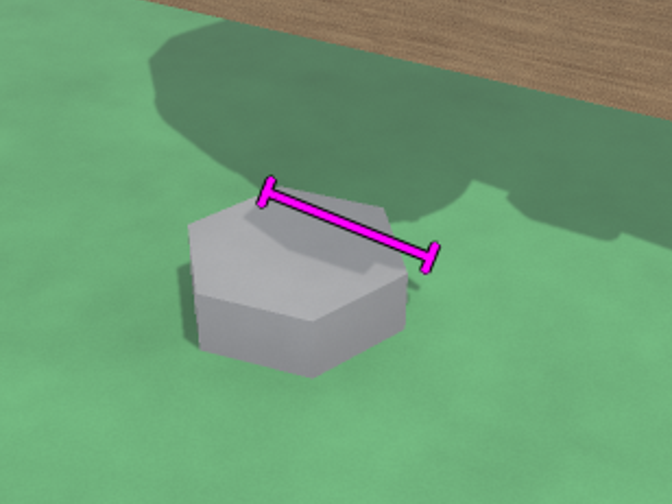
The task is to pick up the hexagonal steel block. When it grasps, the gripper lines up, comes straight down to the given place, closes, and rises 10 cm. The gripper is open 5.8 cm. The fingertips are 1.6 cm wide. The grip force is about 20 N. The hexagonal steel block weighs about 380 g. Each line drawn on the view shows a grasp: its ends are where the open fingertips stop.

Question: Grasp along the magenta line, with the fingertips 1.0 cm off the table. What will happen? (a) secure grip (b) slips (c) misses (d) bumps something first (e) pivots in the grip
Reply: b
